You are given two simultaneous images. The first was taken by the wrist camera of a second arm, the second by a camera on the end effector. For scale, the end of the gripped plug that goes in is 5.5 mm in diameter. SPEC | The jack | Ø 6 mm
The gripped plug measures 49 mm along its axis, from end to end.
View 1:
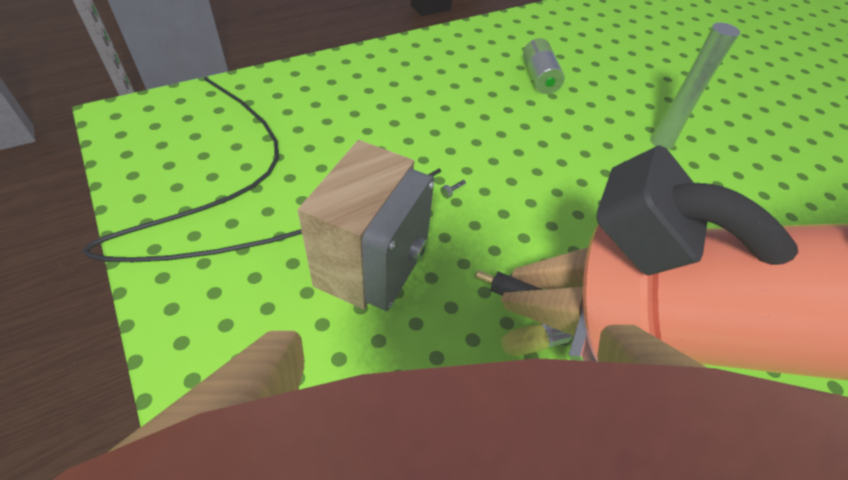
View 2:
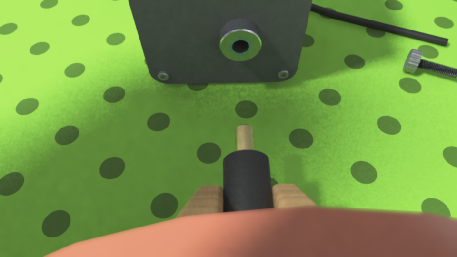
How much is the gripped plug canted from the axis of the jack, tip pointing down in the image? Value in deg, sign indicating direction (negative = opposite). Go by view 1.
0
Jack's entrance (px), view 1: (422, 251)
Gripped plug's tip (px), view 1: (476, 273)
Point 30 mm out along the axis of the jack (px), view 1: (469, 270)
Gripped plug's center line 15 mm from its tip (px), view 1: (500, 283)
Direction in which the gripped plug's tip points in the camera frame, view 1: [-0.90, -0.37, 0.21]
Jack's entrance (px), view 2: (240, 46)
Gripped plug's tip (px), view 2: (244, 127)
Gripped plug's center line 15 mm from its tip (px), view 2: (246, 174)
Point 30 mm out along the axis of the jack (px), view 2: (243, 116)
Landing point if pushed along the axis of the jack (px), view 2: (240, 46)
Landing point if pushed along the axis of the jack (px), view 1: (422, 251)

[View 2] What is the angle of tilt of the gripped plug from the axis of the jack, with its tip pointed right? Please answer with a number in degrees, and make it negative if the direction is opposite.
0

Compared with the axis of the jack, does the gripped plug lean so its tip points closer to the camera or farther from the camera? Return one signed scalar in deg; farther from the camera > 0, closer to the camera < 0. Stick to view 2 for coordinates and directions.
0
